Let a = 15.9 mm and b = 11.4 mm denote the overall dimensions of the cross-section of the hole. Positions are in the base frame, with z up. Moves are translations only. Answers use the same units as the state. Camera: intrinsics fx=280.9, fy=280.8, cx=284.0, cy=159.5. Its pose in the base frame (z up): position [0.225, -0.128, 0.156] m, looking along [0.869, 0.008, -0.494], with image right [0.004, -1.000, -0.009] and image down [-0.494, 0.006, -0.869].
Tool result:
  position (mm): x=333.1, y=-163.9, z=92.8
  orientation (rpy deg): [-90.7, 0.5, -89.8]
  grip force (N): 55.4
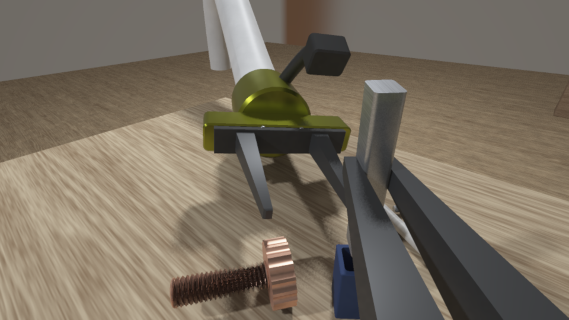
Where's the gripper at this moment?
x=333.1, y=-163.9, z=92.8

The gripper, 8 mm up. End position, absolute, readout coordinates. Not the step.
x=333.1, y=-163.9, z=100.8

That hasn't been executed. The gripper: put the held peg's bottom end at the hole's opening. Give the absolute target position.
x=334.5, y=-162.6, z=81.3
